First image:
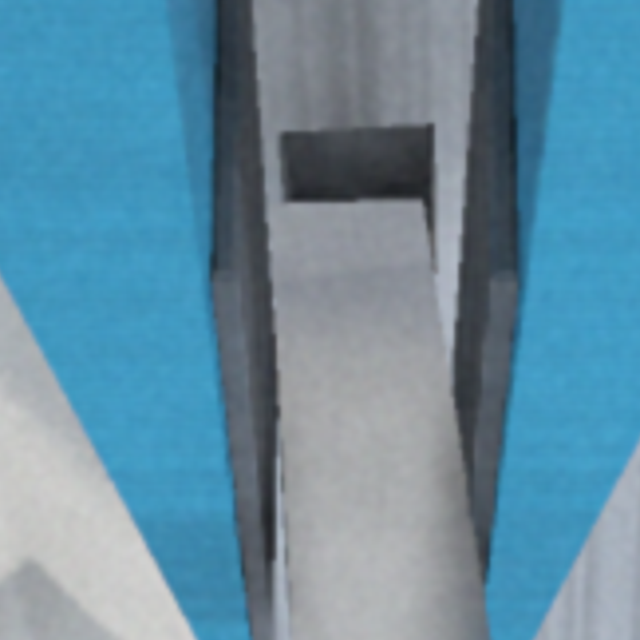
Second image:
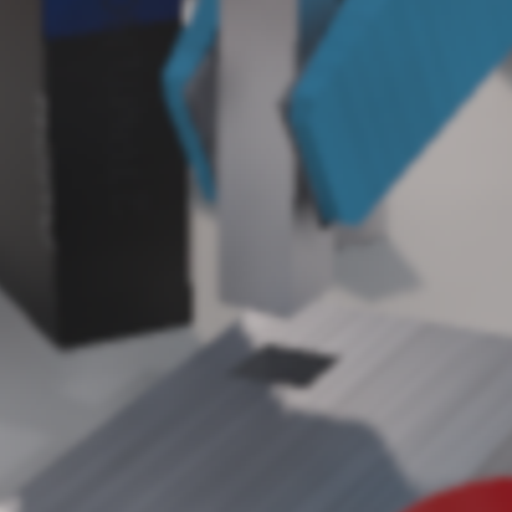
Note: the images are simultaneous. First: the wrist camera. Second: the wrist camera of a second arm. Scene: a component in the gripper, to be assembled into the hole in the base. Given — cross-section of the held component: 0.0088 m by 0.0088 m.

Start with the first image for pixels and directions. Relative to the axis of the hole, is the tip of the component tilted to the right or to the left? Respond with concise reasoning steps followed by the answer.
Tip at [345, 271]
30 mm back along its center line: [377, 582]
If it were straight, that would be at [353, 583]
The difference has a component of 24.0 px to the right
At about 20.38 px/mm, that's 24.0 / 20.38 = 1.2 mm
Its back end leans asin(1.2 / 30) = 2° that way, so its tip points to the left
So: Left
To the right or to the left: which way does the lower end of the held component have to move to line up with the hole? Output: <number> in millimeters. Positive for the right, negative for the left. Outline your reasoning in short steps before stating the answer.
Tip at [345, 271], hole at [359, 205]
Gap along the axis ≈ 7.6 mm
Pushed straight in, it lands at [344, 208]
Its miss has a component of 15.7 px to the left
Scale that way ≈ 16.45 px/mm
Offset = 15.7 / 16.45 = 1.0 mm
So: 1.0
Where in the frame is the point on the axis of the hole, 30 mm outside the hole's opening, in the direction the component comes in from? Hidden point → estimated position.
[369, 491]
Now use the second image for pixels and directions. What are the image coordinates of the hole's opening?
[285, 366]
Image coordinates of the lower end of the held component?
[274, 298]
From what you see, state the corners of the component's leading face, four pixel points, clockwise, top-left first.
[224, 303], [261, 278], [325, 293], [289, 319]
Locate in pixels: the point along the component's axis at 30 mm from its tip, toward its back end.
[278, 25]
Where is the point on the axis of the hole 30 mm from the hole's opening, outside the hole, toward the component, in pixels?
[279, 95]
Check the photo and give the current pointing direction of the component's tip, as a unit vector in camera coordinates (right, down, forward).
[0.01, 0.93, 0.36]
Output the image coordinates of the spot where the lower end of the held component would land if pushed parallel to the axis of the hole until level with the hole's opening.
[276, 364]
